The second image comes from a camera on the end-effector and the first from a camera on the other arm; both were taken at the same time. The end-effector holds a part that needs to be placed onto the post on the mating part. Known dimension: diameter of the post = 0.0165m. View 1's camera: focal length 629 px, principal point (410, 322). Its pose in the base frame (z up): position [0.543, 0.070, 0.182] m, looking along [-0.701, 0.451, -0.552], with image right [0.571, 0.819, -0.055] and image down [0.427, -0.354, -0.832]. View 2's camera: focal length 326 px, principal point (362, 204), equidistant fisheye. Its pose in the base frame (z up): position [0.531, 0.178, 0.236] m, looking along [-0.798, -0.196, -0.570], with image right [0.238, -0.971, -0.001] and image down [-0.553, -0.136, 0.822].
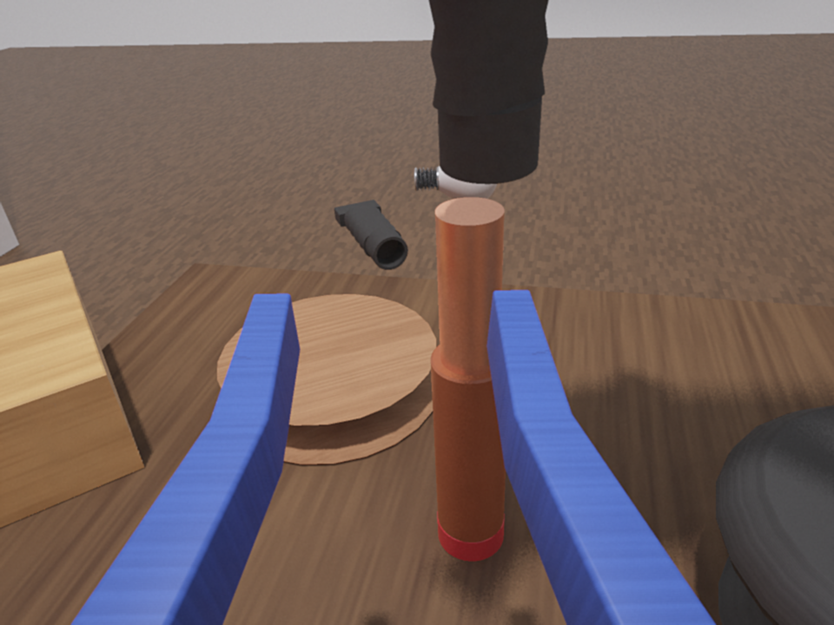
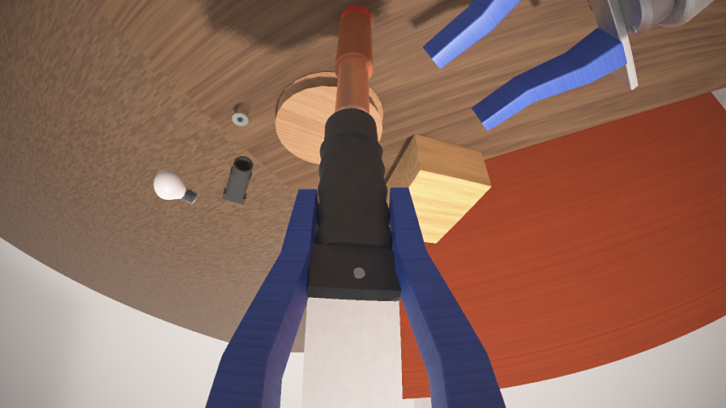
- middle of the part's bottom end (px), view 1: (488, 164)
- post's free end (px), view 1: (469, 210)
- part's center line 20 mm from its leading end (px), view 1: (489, 71)
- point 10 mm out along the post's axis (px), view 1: (469, 170)
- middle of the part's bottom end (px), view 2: (350, 128)
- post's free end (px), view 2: (351, 118)
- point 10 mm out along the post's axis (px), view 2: (351, 133)
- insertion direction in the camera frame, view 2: [0.00, -0.82, 0.57]
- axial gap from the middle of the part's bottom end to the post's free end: 12.5 mm
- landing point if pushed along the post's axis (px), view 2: (351, 110)
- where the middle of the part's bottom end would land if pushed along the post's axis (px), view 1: (487, 215)

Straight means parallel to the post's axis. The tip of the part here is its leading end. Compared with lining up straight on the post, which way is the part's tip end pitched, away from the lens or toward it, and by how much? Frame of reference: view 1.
Away from the lens, 3°

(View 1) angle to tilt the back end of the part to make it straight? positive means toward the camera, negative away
-3°

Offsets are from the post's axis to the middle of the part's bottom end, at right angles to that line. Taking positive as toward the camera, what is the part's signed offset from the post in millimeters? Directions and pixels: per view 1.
+3.1 mm

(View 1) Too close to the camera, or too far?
Too close.

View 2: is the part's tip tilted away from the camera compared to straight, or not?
yes

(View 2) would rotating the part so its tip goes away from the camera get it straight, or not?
no
